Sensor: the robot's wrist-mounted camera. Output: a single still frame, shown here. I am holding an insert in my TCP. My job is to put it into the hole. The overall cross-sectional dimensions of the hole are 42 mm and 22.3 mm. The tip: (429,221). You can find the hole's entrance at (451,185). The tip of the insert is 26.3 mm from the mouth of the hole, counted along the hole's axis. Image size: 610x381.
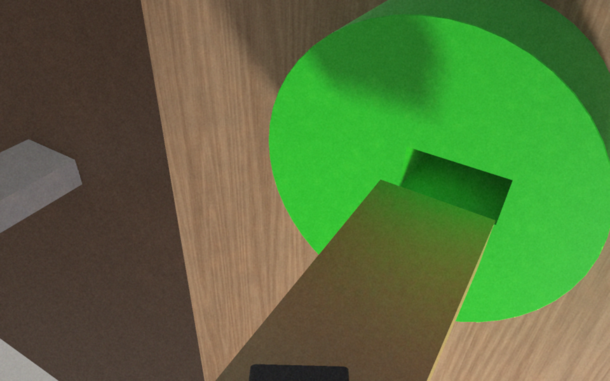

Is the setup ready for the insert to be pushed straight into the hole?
Yes. It's lined up and straight, so push it straight in.
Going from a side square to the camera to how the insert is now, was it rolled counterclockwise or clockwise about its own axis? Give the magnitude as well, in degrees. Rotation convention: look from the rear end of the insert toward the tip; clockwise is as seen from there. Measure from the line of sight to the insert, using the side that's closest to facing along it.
12.2° counterclockwise
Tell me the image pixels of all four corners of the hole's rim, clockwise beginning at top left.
(406,146), (512,180), (495,225), (398,190)
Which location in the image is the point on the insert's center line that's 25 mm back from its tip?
(404,262)
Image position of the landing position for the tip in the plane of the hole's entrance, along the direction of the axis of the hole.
(450,185)
